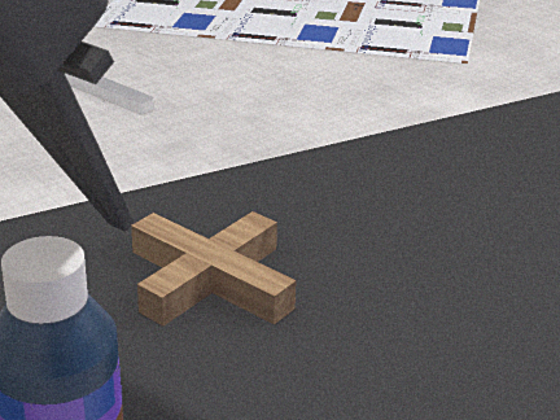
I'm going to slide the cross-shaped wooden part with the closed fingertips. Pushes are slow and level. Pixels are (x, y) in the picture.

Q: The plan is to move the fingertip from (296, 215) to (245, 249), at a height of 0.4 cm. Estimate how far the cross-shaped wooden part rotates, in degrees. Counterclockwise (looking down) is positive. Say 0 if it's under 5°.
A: 0
